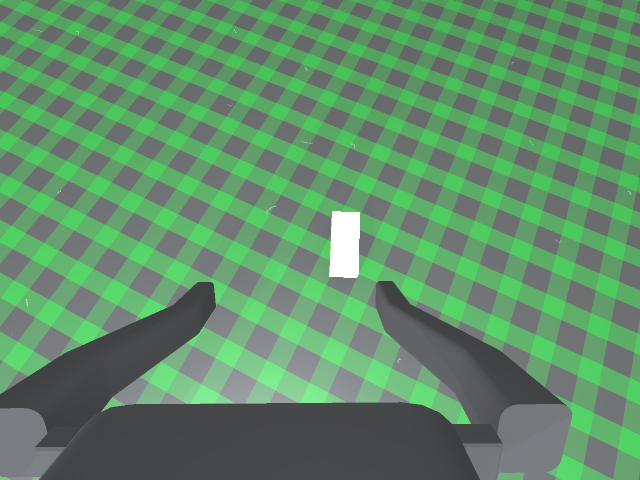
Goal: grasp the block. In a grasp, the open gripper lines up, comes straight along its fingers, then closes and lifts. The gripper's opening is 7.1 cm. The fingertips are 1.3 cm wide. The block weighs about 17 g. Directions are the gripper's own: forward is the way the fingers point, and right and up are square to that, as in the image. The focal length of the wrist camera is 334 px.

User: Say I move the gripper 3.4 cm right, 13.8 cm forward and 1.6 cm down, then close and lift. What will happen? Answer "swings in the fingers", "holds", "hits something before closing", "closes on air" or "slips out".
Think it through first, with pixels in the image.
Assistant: Open fingertips: (304, 242) and (387, 241)
Their height above the table: 0.9 cm
Way in: clear.
The fingers overlap it by 1.2 cm from their tips.
Width at the pads: 2.3 cm
Once gripped, the pads press on it head-on.
Weight: about 17 g
Center of mass: (344, 244)
The pads can hold that.
Answer: holds

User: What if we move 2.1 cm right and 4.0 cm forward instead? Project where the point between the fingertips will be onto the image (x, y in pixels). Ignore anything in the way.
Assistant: (337, 263)

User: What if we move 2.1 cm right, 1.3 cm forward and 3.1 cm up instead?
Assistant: (342, 221)

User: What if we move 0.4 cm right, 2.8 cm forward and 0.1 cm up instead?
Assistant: (305, 270)

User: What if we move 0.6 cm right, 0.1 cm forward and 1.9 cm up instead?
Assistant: (307, 253)

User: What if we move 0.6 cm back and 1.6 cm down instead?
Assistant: (295, 335)

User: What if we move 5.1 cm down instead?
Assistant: (297, 392)
